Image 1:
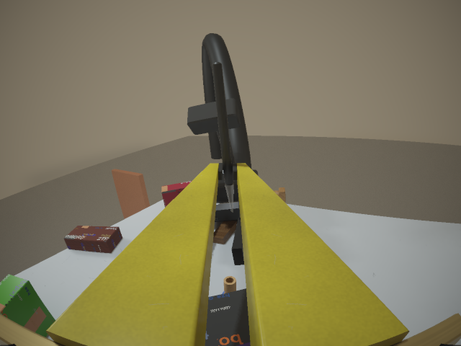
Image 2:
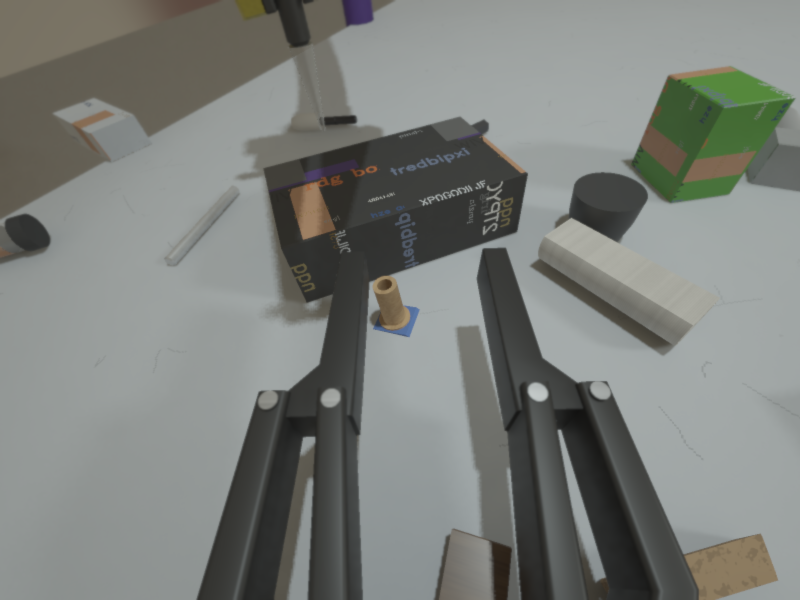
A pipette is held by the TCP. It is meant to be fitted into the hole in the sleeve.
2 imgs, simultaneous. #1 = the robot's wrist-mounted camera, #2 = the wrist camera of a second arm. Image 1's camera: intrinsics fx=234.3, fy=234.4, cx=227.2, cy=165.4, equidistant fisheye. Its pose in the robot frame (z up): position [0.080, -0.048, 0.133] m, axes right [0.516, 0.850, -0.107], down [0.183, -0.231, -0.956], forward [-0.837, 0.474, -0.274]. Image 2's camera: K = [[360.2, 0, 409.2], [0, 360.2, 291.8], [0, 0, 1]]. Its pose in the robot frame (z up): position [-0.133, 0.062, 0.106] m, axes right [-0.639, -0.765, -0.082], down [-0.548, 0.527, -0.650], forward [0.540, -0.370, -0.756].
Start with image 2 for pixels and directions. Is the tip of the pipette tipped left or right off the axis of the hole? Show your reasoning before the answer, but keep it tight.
Tip at (323, 130)
20 mm back along its center line: (300, 45)
If it were straight, that would be at (295, 46)
The difference has a component of 5.4 px right
At about 4.28 px/mm, that's 5.4 / 4.28 = 1.3 mm
Its back end leans asin(1.3 / 20) = 4° that way, so its tip points left
So: Left
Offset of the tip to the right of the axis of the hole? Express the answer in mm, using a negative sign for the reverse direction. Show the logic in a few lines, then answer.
Tip at (323, 130), hole at (384, 284)
Gap along the axis ≈ 64.0 mm
Pushed straight in, it lands at (376, 286)
Its miss has a component of 8.7 px left
Scale that way ≈ 2.47 px/mm
Offset = 8.7 / 2.47 = 3.5 mm
So: -3.5
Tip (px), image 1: (232, 211)
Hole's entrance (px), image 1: (229, 280)
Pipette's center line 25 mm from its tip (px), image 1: (228, 176)
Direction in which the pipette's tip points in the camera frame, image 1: [0.10, 0.95, 0.31]
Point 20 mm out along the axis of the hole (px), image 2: (373, 247)
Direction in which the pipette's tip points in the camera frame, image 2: [0.10, 0.67, 0.73]
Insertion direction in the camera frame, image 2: [0.16, 0.66, 0.73]
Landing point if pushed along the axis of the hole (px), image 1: (234, 280)
